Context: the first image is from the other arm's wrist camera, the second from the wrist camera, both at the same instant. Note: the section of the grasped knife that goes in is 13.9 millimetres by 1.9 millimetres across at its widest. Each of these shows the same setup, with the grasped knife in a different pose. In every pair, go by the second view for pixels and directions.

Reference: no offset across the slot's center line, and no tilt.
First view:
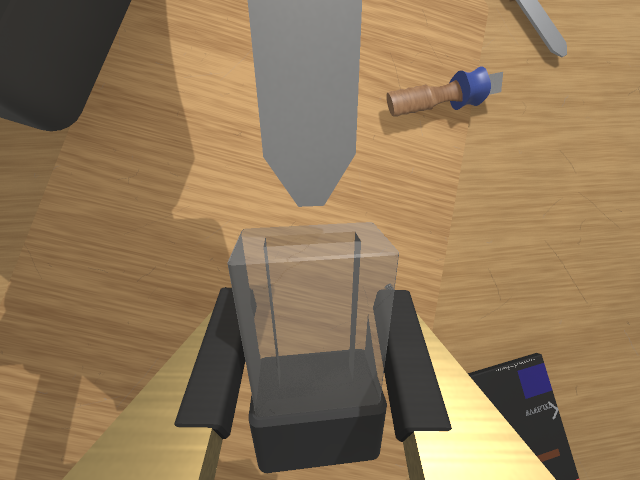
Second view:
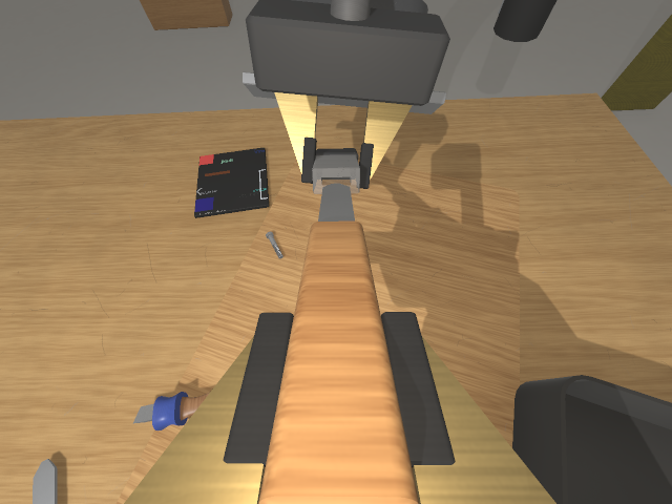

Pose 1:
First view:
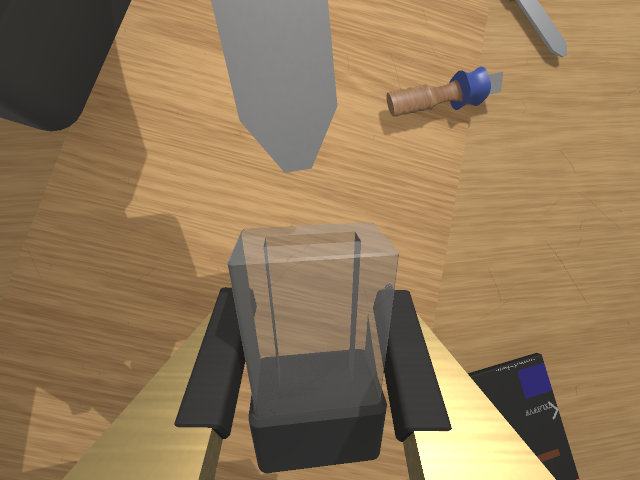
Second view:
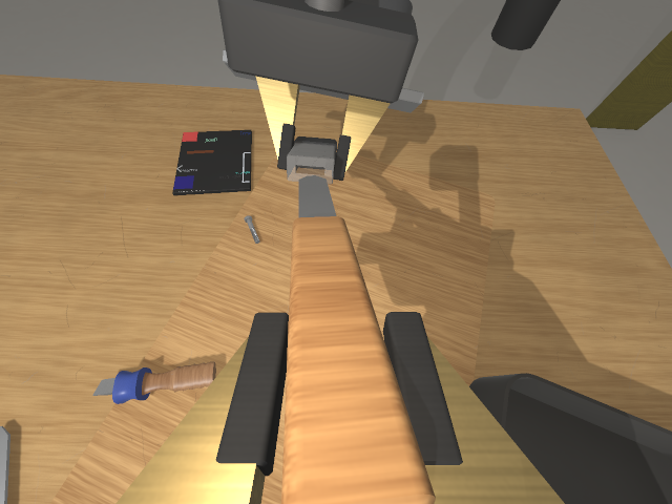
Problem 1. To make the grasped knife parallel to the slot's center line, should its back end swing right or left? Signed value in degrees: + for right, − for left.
-7
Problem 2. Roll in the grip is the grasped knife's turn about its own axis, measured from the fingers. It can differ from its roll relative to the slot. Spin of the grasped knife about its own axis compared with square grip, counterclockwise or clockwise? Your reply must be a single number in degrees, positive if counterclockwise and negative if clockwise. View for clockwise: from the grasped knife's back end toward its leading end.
-2
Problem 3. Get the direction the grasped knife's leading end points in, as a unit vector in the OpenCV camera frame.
[-0.10, -0.55, 0.83]

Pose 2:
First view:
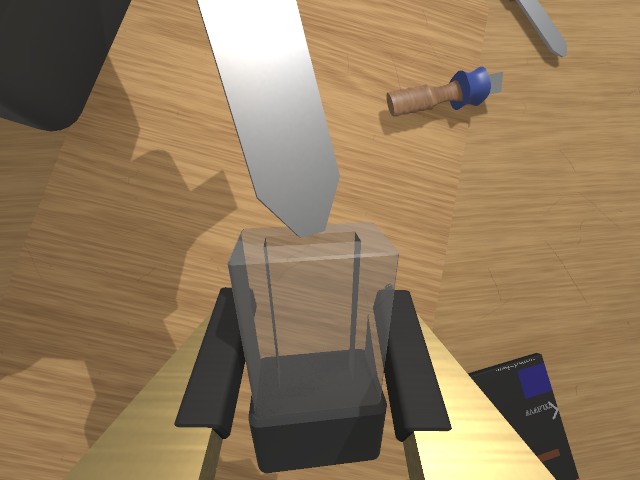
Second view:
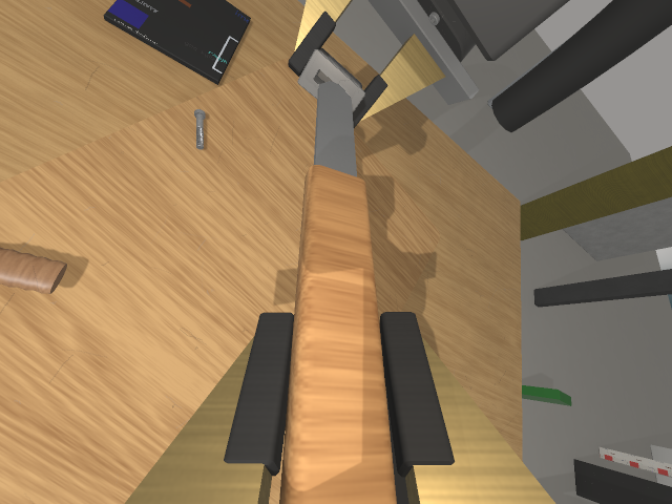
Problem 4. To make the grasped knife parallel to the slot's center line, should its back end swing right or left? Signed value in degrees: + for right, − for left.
-1
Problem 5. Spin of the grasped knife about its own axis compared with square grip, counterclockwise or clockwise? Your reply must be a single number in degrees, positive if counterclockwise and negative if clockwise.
-23
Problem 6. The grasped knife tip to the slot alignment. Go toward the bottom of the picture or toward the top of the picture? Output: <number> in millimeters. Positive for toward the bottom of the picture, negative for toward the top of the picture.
+1.6
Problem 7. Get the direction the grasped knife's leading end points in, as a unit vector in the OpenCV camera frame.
[0.00, -0.84, 0.54]
